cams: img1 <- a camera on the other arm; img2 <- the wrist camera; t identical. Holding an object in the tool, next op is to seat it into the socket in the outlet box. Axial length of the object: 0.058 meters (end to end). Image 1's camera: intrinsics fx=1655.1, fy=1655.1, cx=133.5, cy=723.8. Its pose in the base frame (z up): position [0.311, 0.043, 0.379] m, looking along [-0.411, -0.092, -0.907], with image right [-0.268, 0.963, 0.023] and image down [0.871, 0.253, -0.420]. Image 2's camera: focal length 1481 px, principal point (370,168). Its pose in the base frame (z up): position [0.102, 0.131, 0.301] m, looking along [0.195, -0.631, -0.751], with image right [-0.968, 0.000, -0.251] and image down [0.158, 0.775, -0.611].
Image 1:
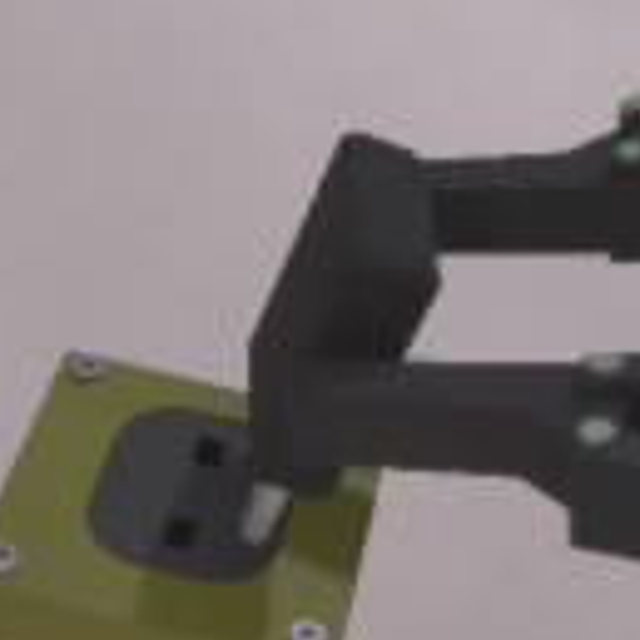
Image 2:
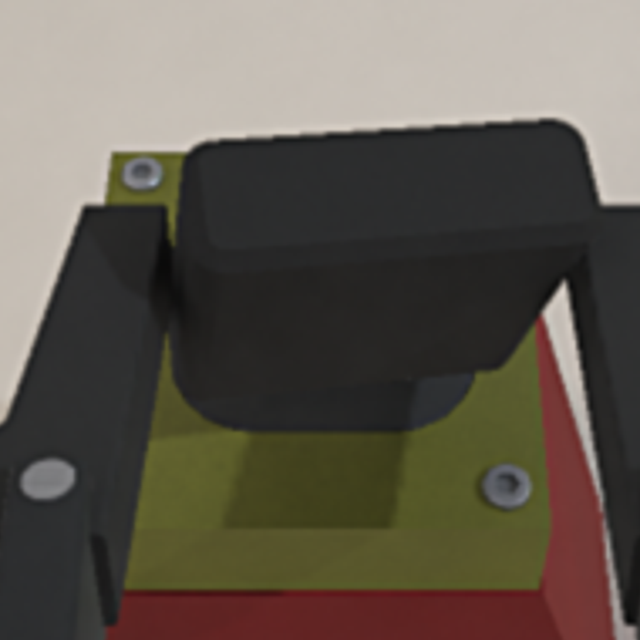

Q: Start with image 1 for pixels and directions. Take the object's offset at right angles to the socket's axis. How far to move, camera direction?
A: 1.1 mm away from the camera.
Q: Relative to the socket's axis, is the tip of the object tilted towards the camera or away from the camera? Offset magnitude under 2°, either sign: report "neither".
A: Towards
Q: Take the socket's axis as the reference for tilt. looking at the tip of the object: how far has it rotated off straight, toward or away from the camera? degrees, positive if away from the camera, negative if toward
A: -8°
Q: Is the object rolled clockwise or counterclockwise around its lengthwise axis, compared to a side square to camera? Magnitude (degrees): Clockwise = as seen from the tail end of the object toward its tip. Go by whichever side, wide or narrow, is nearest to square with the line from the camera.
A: Counterclockwise, 14°
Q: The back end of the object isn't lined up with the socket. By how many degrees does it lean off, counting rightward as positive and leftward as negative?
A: +12°
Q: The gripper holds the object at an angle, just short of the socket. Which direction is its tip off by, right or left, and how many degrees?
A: Left, 12 degrees
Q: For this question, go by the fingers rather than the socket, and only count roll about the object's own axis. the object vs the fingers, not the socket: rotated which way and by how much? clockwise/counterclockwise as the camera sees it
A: counterclockwise, 9°
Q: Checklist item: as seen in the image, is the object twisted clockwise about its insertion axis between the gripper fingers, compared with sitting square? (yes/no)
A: No
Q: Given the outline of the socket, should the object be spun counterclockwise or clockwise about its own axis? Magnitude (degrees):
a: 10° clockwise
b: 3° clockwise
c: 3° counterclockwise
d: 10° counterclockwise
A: a
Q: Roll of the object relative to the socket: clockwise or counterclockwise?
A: Counterclockwise
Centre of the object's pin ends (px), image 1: (250,493)
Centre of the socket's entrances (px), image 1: (195,491)
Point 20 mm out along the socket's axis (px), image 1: (209,402)
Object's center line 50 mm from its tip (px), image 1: (370,245)
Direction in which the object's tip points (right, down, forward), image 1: [-0.32, 0.67, 0.67]
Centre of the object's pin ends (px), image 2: (323,375)
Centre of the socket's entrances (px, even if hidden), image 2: (325,325)
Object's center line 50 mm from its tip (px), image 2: (385,219)
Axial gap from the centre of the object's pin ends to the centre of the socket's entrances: 2.6 mm
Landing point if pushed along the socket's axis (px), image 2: (323,385)
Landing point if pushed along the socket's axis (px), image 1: (248,504)
